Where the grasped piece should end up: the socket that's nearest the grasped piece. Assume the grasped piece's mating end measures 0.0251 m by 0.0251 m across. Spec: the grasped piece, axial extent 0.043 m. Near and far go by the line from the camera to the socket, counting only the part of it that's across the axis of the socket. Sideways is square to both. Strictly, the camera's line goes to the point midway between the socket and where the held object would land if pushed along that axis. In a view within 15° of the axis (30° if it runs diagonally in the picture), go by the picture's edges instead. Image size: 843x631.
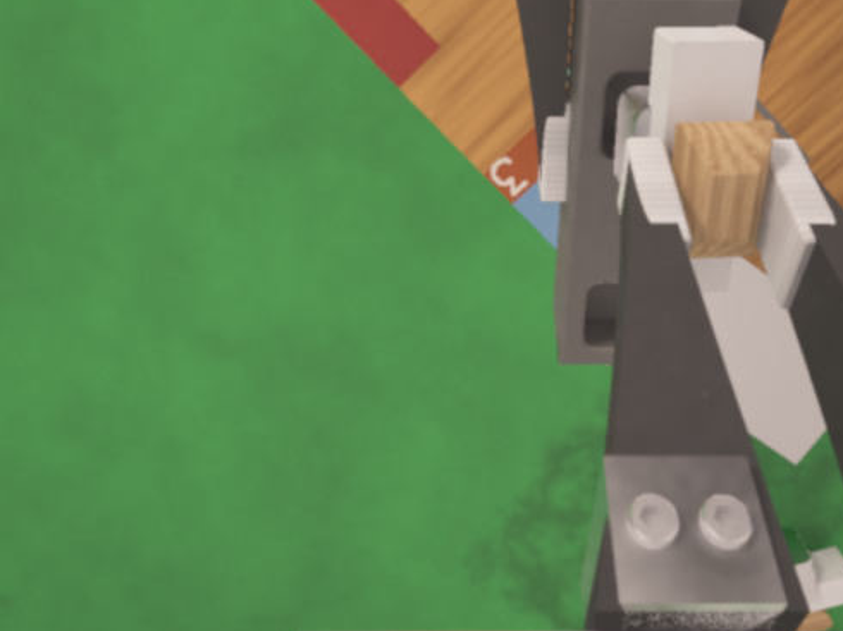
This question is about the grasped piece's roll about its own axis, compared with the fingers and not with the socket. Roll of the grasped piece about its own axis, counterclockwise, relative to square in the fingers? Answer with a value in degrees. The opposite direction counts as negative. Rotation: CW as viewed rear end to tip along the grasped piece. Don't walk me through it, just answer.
0
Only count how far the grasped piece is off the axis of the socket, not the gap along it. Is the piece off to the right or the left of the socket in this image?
The right
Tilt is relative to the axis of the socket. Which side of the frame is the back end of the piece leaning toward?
Right
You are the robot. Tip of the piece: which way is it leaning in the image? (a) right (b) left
b
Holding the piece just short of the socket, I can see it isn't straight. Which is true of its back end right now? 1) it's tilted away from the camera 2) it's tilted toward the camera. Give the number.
2
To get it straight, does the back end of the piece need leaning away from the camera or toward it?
Away from the camera
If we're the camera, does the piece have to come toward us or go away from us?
away from us
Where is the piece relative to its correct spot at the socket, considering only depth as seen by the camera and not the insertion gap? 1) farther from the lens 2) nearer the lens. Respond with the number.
2
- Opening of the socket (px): [652, 120]
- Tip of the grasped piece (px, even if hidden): [664, 133]
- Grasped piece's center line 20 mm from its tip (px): [691, 163]
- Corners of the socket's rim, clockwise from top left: [608, 73], [709, 74], [694, 163], [599, 162]
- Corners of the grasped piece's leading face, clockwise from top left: [620, 87], [717, 85], [706, 176], [614, 179]
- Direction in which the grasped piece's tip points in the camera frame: [-0.10, -0.39, 0.91]
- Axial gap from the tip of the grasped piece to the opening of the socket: 0.0121 m
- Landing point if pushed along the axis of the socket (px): [655, 112]
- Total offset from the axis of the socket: 0.0023 m
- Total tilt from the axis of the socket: 9°
